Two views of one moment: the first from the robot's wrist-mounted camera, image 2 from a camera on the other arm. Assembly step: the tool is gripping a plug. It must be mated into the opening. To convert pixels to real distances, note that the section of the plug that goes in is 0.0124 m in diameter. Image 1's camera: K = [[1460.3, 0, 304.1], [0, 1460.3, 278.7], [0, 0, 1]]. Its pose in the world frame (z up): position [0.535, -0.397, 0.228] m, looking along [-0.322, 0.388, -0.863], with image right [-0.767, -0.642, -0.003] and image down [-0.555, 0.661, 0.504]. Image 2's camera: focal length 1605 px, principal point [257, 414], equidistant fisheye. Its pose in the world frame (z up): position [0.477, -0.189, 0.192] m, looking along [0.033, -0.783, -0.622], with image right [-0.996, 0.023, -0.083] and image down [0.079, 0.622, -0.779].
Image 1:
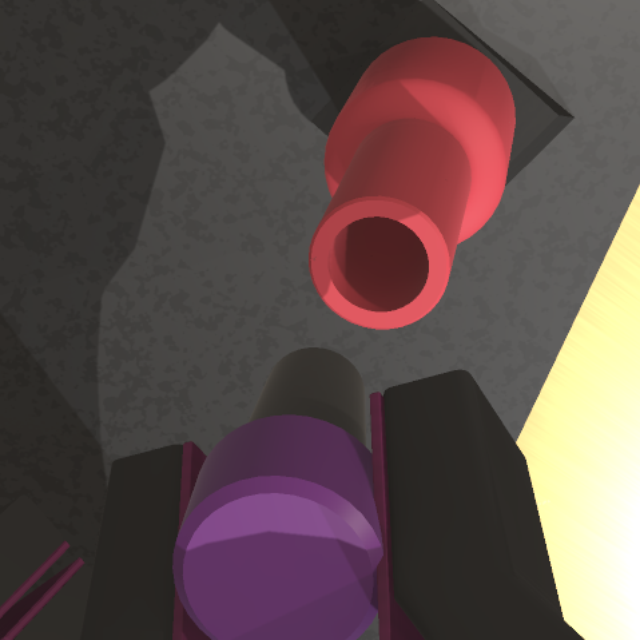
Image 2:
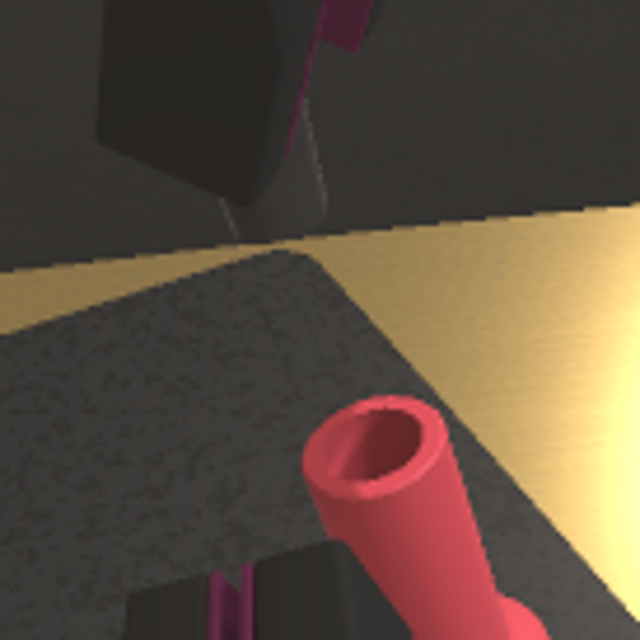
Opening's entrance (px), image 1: [378, 264]
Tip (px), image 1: [315, 393]
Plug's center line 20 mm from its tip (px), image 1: [297, 483]
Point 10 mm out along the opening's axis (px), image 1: [366, 295]
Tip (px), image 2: [280, 219]
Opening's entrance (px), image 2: [371, 444]
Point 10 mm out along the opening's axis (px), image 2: [348, 380]
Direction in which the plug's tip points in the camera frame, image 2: [0.27, 0.80, 0.53]
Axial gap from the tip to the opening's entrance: 34.2 mm
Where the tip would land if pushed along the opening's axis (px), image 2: [368, 458]
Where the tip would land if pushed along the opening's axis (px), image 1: [362, 273]

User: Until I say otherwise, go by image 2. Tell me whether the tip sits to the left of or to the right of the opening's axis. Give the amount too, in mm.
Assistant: 0.9 mm left

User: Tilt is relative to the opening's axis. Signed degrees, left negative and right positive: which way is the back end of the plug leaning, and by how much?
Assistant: +3°

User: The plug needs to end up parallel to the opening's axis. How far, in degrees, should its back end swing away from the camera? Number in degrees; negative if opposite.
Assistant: -5

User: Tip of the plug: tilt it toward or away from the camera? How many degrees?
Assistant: Away, 5°

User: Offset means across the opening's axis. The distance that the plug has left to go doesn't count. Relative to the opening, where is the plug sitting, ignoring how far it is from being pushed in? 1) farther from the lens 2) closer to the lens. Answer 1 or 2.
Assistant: 2

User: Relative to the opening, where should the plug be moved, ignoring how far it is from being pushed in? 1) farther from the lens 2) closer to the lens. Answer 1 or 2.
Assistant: 1
